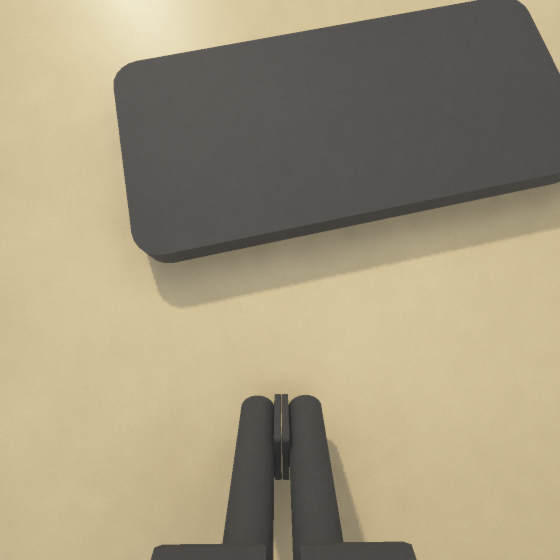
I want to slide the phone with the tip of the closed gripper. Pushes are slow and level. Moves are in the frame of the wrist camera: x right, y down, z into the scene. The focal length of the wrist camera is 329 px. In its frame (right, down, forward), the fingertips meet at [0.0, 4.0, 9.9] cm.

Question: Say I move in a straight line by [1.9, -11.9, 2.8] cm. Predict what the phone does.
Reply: It slides, and turns clockwise by about 25° (seen from above).

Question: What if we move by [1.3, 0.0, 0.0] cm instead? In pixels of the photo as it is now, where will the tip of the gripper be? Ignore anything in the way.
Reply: [325, 412]

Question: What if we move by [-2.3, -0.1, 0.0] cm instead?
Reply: [204, 408]

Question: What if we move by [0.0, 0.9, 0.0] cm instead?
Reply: [281, 441]

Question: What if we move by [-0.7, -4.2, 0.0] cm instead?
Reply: [257, 271]

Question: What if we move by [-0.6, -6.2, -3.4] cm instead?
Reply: [253, 167]
